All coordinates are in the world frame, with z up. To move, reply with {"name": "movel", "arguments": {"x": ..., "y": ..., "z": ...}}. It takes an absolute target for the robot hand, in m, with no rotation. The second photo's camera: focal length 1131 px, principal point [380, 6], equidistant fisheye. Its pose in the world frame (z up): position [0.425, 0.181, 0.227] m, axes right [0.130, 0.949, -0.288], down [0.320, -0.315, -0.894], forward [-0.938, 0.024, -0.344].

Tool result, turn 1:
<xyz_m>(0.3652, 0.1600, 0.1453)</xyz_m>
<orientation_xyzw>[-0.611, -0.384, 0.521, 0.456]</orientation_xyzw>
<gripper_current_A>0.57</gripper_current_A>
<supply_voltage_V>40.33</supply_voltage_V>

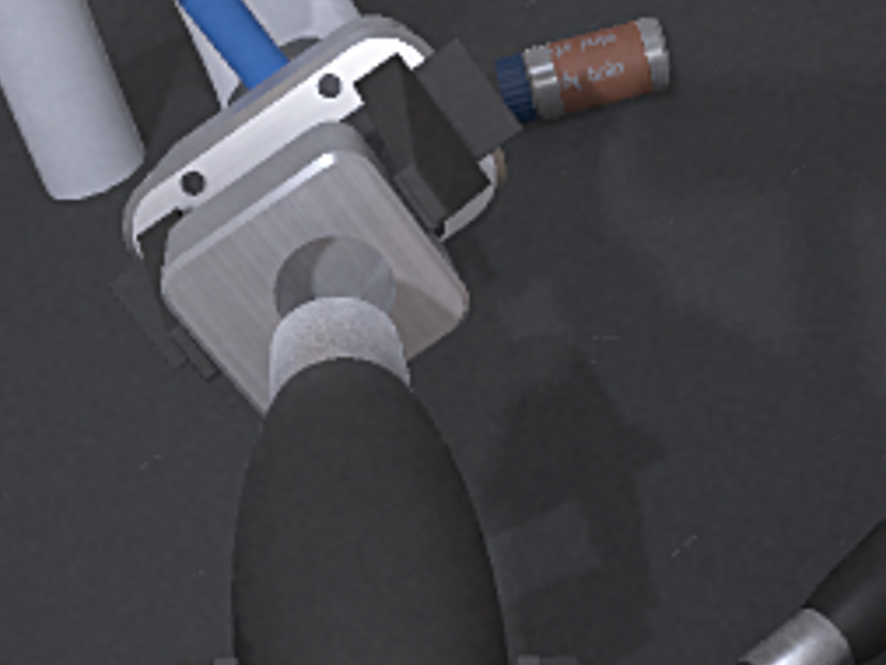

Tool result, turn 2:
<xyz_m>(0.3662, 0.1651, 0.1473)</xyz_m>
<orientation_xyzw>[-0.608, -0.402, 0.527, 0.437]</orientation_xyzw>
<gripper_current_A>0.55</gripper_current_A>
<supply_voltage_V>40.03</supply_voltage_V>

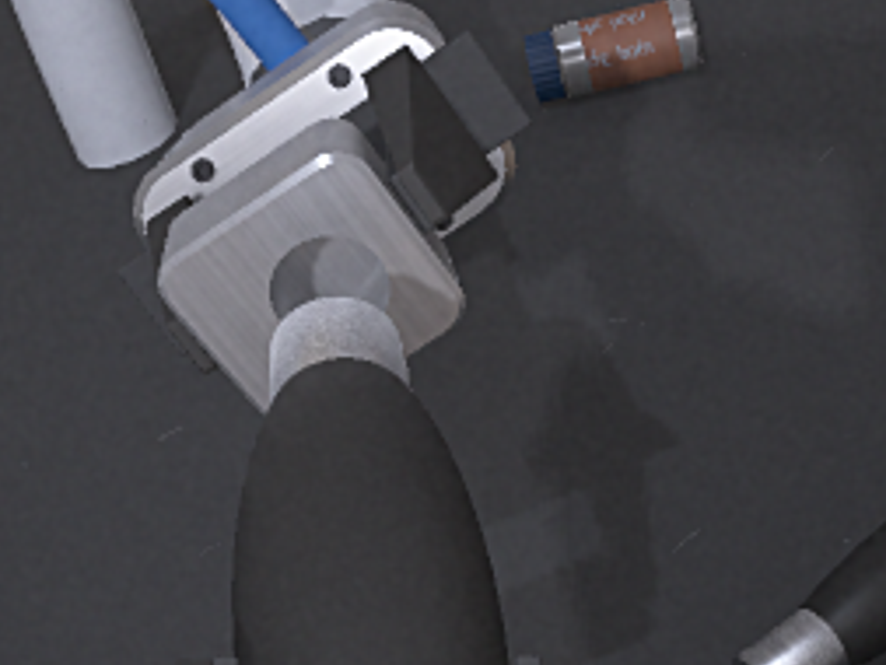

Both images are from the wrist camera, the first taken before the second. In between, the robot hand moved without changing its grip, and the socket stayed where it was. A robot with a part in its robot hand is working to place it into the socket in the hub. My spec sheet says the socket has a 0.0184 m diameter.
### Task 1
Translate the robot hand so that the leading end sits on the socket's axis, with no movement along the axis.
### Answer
{"name": "movel", "arguments": {"x": 0.3662, "y": 0.1652, "z": 0.1472}}
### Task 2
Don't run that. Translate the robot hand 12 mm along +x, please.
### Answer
{"name": "movel", "arguments": {"x": 0.3782, "y": 0.1651, "z": 0.1473}}
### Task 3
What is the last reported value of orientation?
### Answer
[-0.608, -0.402, 0.527, 0.437]
